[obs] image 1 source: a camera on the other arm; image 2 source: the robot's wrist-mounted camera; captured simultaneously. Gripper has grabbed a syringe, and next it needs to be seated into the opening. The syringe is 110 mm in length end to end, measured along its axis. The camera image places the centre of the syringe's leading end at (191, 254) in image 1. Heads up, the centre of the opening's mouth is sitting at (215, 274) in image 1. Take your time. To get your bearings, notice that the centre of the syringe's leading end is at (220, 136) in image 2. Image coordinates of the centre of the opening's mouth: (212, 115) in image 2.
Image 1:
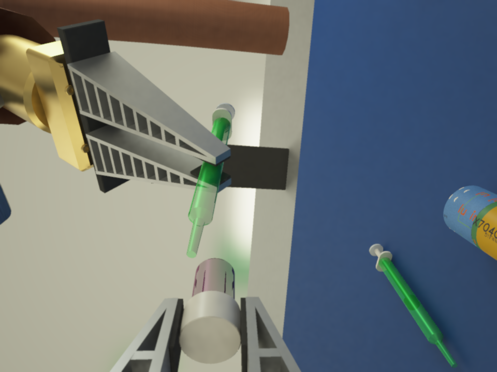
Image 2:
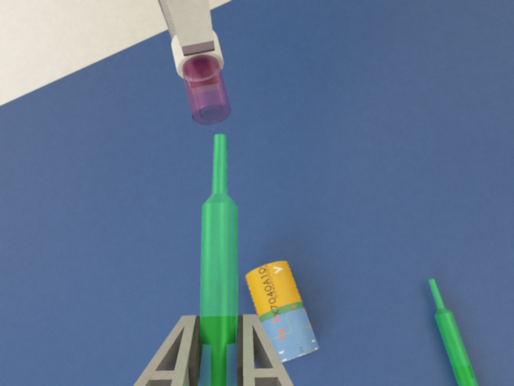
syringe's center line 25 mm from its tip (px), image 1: (202, 207)
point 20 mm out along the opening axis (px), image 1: (217, 240)
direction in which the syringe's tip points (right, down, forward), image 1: [-0.05, 0.58, -0.81]
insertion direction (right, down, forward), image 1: [0.03, 0.39, -0.92]
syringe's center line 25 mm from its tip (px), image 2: (219, 227)
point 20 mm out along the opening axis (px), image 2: (226, 175)
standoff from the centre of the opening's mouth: 0.012 m
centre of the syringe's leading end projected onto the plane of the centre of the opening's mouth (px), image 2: (211, 99)
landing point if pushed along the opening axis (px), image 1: (187, 275)
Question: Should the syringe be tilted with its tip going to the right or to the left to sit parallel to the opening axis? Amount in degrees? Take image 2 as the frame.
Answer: 13 degrees left
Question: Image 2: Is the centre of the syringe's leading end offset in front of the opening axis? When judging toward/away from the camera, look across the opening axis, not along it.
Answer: yes
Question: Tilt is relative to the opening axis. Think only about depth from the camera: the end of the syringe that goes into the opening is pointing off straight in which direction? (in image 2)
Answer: Toward the camera
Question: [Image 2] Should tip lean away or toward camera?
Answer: away
